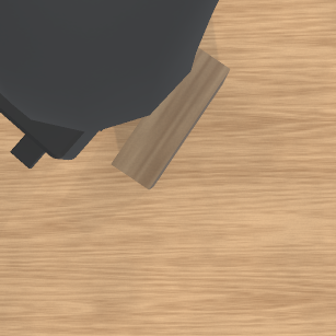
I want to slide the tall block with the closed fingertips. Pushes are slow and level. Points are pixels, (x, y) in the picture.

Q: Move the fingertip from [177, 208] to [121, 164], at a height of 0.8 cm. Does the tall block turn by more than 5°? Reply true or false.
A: true
